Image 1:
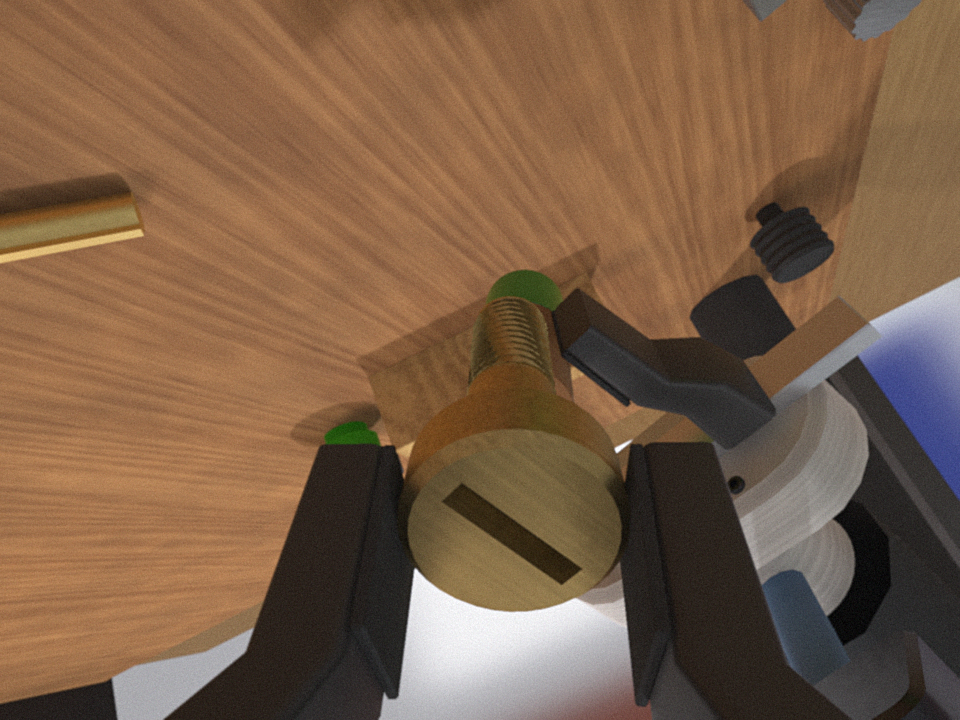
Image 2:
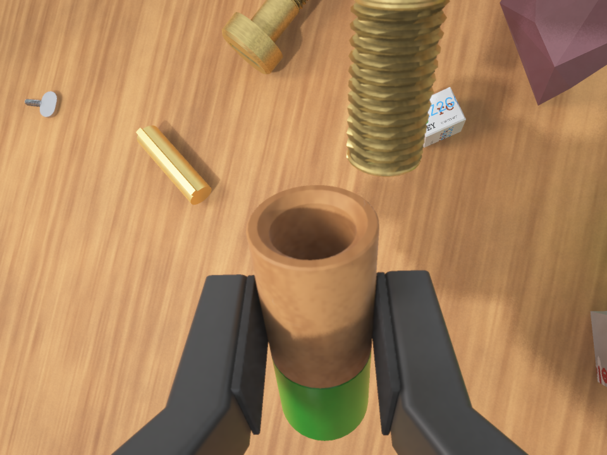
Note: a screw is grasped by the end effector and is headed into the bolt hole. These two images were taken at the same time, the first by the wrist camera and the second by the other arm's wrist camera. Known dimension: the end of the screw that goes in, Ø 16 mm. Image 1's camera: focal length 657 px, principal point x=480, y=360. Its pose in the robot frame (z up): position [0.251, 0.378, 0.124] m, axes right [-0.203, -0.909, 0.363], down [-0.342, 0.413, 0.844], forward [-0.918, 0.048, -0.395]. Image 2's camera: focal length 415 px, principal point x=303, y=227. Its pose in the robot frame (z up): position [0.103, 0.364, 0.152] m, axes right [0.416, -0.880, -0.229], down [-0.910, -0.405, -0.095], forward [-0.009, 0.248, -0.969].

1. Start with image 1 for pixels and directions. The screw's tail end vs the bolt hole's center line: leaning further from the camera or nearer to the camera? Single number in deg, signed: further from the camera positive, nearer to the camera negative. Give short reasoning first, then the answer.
Tip at x=509, y=329
50 mm back along its center line: x=512, y=469
If it were straight, that would be at x=499, y=469
The difference has a component of 0.6 px nearer to the camera
At about 5.54 px/mm, that's 0.6 / 5.54 = 0.1 mm
Its tail end leans asin(0.1 / 50) = 0° that way
Final answer: 0
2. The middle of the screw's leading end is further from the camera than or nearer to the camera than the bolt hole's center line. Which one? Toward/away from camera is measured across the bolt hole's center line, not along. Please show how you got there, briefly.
Image 1: tip at x=509, y=329, bolt hole at x=521, y=412
Image 2: tip at x=383, y=157, bolt hole at x=312, y=221
Let g be the gap along the axis, d the offset away from image 1's camera, and s the offset to the right in image 1
s ≈ -3.5 mm
In image 1 it looks -17.7 mm out along the axis: 0.52 g + 0.85 d + 0.02 s = -17.7
In image 2 it looks 12.5 mm out along the axis: 0.78 g - 0.38 d - 0.51 s = 12.5
Solving: g = 2.8 mm, d = -22.5 mm
Final answer: Nearer
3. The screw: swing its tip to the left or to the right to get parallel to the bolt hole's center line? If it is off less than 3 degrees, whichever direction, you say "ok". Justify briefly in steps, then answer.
Tip at x=509, y=329
50 mm back along its center line: x=512, y=469
If it were straight, that would be at x=499, y=469
The difference has a component of 13.1 px to the right
At about 6.82 px/mm, that's 13.1 / 6.82 = 1.9 mm
Its tail end leans asin(1.9 / 50) = 2° that way, so its tip points to the left
Final answer: ok
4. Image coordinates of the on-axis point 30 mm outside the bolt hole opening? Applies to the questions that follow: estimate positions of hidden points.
x=519, y=493
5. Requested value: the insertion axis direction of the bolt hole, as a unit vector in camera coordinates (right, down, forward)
[0.07, -0.45, 0.89]
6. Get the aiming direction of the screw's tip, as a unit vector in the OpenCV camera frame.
[0.03, -0.45, 0.89]
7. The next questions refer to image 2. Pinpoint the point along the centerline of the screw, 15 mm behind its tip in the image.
x=390, y=88
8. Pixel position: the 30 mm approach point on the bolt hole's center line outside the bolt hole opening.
x=300, y=56
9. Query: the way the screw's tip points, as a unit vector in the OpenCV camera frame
[0.04, 0.75, 0.66]
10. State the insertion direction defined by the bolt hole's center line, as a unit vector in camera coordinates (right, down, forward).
[0.07, 0.76, 0.64]
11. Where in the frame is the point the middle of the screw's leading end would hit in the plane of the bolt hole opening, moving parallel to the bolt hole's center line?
x=382, y=169
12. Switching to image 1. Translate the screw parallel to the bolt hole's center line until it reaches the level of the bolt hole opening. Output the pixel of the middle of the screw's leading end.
x=510, y=323
